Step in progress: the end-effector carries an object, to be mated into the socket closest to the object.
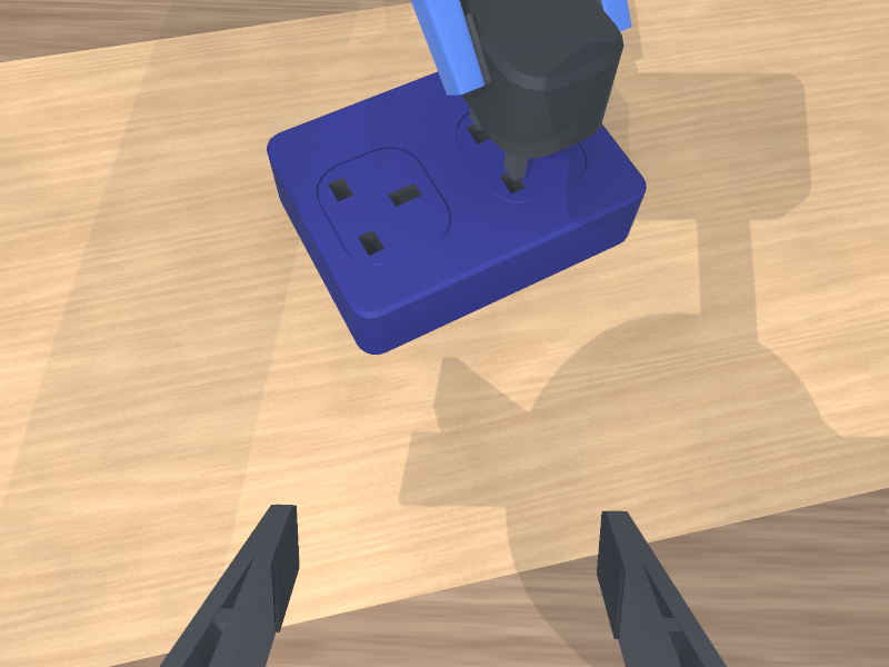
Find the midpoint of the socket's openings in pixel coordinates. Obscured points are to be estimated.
(521, 146)

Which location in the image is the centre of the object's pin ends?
(522, 136)

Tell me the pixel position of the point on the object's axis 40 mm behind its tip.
(537, 41)

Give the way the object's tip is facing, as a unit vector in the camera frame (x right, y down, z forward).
[-0.02, 0.44, 0.90]

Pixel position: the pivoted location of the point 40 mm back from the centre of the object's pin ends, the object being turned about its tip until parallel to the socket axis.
(538, 41)

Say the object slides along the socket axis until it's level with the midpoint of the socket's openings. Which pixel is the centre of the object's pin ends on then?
(521, 146)

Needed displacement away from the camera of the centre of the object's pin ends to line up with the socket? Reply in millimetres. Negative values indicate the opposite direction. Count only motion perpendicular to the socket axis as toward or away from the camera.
0.0
